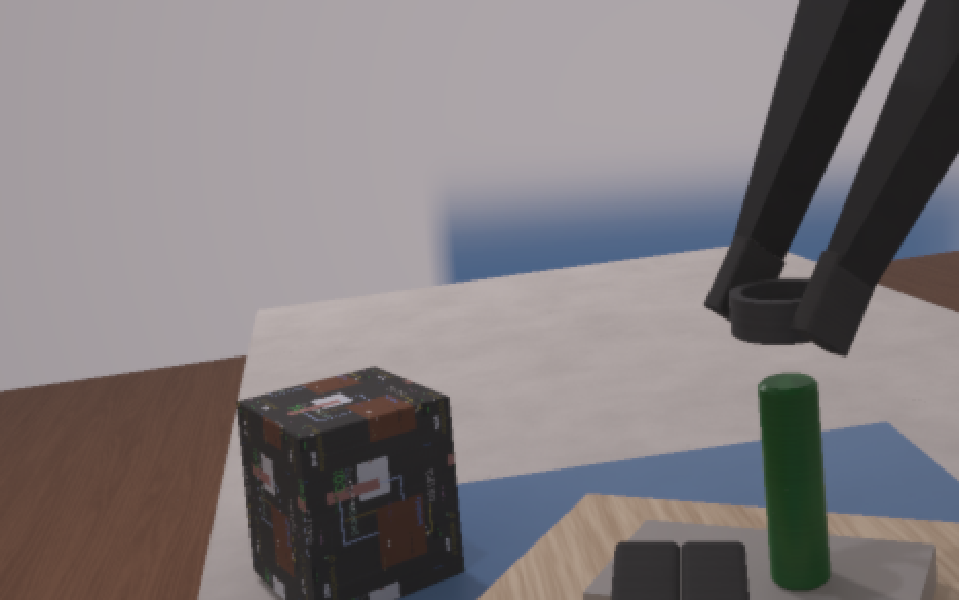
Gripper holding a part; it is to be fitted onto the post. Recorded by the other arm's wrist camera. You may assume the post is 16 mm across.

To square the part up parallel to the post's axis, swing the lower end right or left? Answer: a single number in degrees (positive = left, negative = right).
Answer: 0
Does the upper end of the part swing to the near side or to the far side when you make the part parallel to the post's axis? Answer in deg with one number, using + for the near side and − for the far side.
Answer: 0
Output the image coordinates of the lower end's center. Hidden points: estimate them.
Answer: [785, 330]
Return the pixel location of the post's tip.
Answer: [787, 380]
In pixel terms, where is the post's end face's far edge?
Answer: [787, 372]
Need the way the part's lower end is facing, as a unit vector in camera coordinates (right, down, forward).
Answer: [0.07, 1.00, 0.07]
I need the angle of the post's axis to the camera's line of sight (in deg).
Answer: 73
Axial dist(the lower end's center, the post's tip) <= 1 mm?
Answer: no
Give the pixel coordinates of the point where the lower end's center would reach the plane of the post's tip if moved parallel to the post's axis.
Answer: [788, 382]
